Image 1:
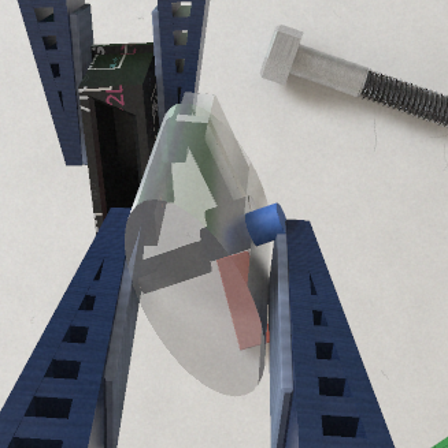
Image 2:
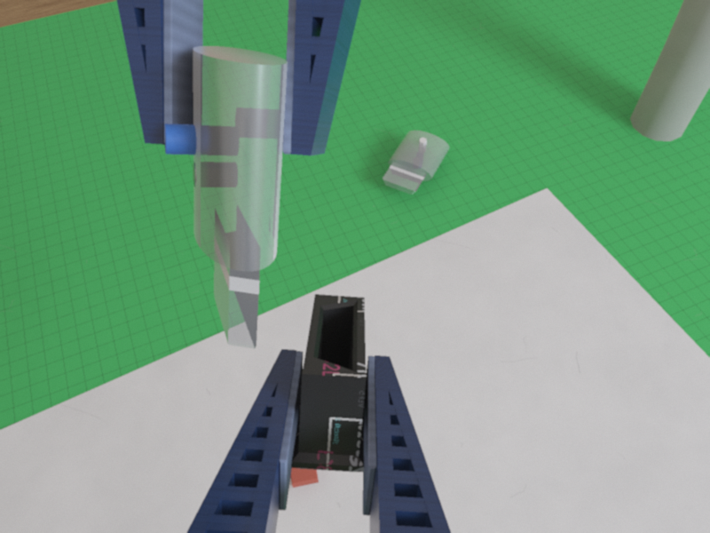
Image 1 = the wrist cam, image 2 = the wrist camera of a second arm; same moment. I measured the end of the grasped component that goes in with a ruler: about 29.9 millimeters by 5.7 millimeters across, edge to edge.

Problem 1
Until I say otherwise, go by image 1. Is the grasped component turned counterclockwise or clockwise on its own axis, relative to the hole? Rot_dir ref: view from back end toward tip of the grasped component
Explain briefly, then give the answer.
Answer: Across its tip, its midline runs from [213, 147] to [236, 139]
Matched to the hole, that would run from [212, 143] to [237, 143]
So it's rolled about 20° counterclockwise
So: counterclockwise
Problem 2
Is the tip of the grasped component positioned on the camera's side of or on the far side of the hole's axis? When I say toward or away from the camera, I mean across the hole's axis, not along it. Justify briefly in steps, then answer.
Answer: Image 1: tip at [224, 143], hole at [119, 169]
Image 2: tip at [232, 319], hole at [337, 330]
Let g be the gap along the axis, d the offset away from image 1's camera, and s the offset to the right in image 1
s ≈ 22.1 mm
In image 1 it looks -12.8 mm out along the axis: 0.47 g + 0.88 d - 0.1 s = -12.8
In image 2 it looks 1.0 mm out along the axis: 0.87 g + 0.47 d + 0.14 s = 1.0
Solving: g = 5.8 mm, d = -15.1 mm
So: camera's side
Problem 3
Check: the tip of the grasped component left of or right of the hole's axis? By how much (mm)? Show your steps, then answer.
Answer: Tip at [224, 143], hole at [119, 169]
Gap along the axis ≈ 5.9 mm
Pushed straight in, it lands at [226, 132]
Its miss has a component of 95.9 px right
Scale that way ≈ 4.34 px/mm
Offset = 95.9 / 4.34 = 22.1 mm
So: right, 22.1 mm
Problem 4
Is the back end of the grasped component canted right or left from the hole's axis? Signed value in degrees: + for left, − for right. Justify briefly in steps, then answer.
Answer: Tip at [224, 143]
50 mm back along its center line: [202, 266]
If it were straight, that would be at [211, 266]
The difference has a component of 8.6 px left
At about 5.88 px/mm, that's 8.6 / 5.88 = 1.5 mm
Its back end leans asin(1.5 / 50) = 2° that way, so its tip points right
So: 2
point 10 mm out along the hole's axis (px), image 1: [112, 188]
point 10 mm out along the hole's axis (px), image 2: [339, 296]
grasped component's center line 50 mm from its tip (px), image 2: [237, 107]
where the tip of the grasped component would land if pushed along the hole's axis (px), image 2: [232, 340]
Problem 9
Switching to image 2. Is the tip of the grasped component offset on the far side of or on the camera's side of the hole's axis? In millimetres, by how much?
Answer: camera's side, 5.9 mm
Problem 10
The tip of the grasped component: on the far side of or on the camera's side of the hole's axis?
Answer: camera's side
